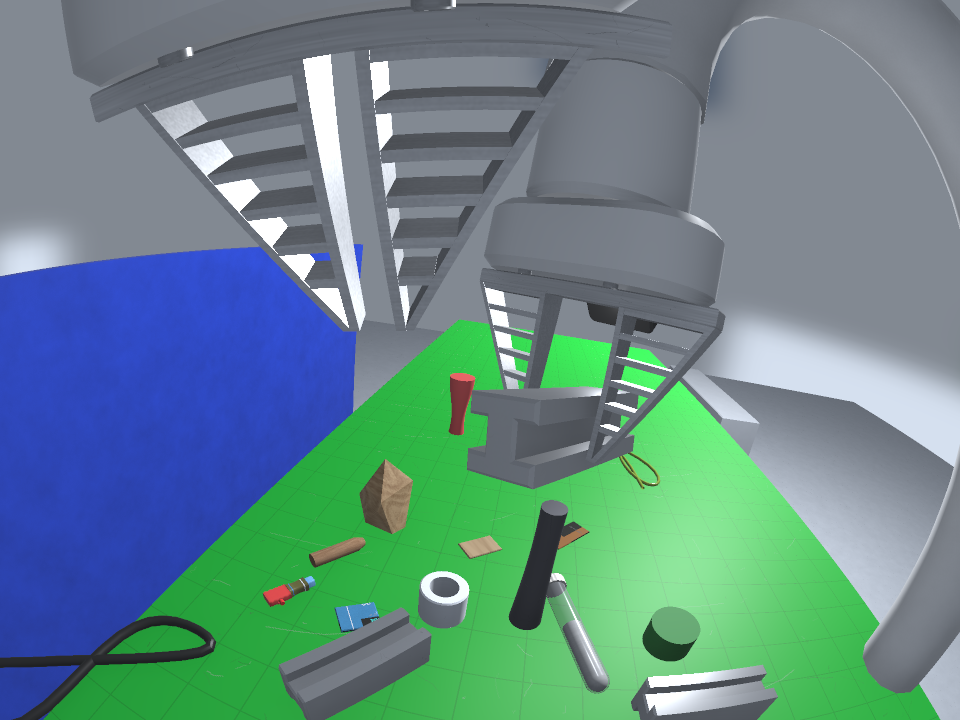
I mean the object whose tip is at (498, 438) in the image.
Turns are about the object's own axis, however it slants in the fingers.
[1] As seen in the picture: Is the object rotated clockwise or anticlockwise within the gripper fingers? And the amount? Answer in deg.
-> 10.2 degrees anticlockwise
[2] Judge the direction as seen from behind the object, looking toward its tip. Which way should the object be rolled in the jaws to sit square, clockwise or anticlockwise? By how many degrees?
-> 10.2 degrees anticlockwise
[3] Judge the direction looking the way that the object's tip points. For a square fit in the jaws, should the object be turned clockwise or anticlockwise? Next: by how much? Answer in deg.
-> 10.2 degrees anticlockwise
